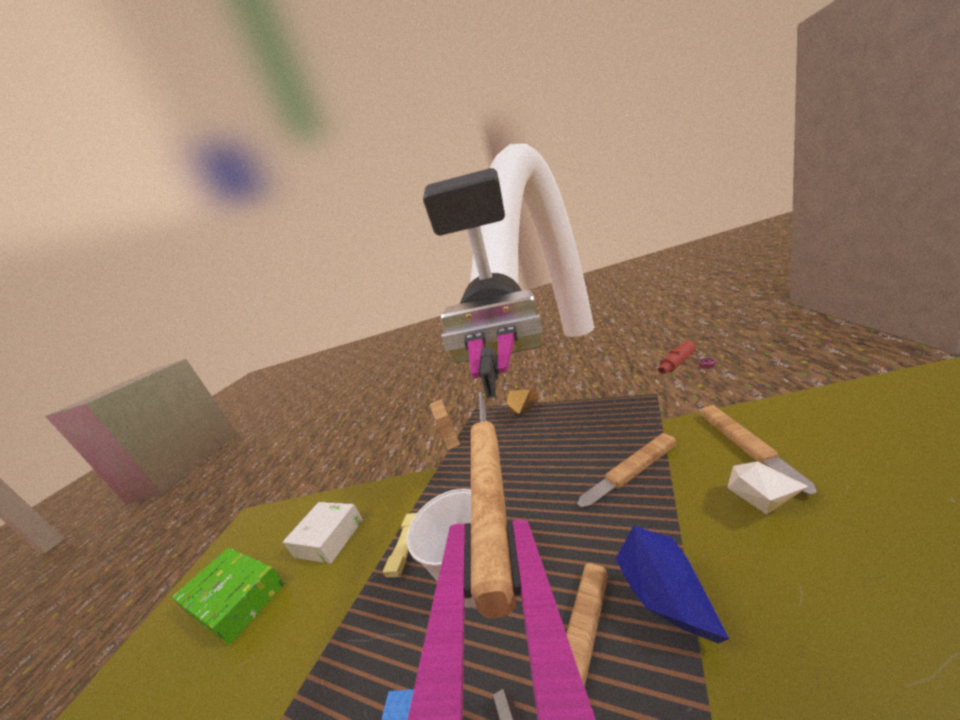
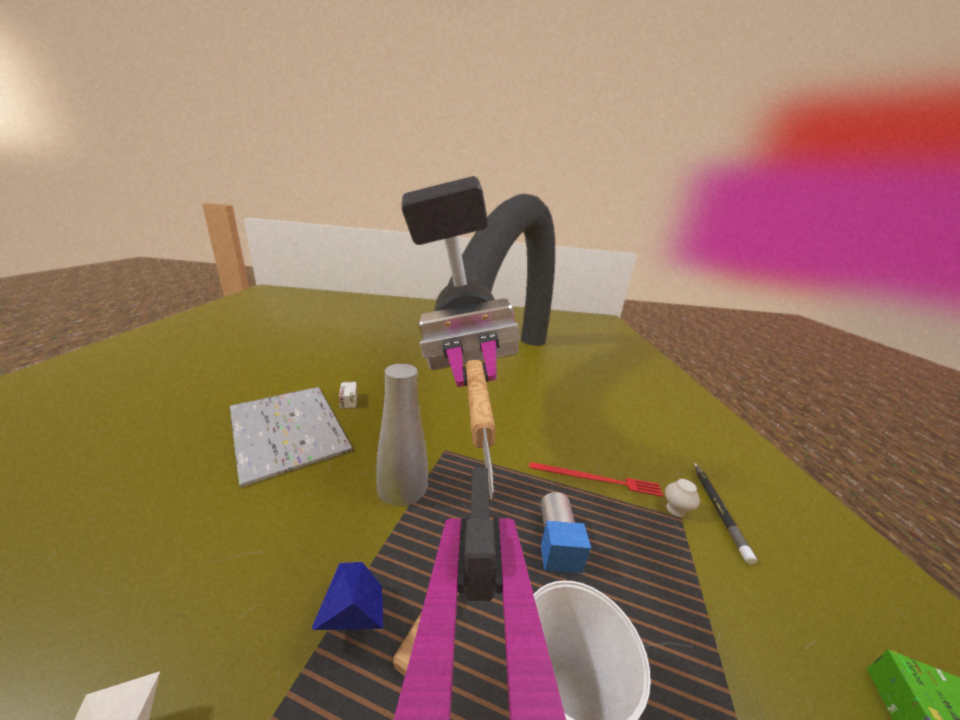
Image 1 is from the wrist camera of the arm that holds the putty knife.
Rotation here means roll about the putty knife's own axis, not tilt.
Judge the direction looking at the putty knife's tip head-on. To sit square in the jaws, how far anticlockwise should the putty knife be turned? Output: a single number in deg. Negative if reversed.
10
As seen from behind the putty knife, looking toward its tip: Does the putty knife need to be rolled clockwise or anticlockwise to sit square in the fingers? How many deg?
Clockwise, 10°
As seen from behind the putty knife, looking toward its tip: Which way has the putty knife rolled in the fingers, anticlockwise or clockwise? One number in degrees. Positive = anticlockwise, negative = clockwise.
10
